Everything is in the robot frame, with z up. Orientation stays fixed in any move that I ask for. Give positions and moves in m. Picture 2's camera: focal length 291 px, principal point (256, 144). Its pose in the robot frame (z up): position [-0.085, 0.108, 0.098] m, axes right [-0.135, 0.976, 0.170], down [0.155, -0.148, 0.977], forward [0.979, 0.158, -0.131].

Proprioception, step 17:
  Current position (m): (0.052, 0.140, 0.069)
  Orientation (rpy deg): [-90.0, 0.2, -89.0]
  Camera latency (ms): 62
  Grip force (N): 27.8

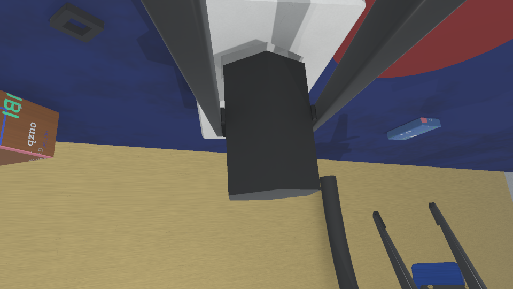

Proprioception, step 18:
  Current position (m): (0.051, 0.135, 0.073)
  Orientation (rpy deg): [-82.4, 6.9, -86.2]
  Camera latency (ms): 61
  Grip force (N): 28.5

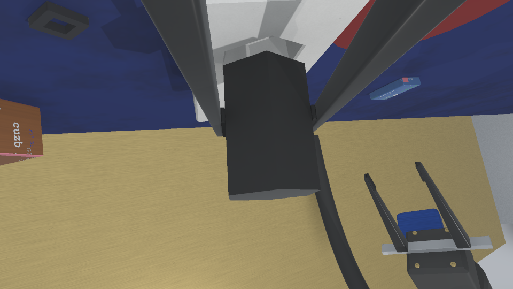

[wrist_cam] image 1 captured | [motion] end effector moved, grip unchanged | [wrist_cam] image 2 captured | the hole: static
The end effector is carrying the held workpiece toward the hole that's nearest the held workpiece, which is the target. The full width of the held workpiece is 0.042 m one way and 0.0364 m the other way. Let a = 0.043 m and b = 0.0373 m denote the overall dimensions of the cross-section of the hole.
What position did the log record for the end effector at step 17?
(0.052, 0.140, 0.069)
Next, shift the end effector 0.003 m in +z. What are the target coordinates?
(0.051, 0.135, 0.076)
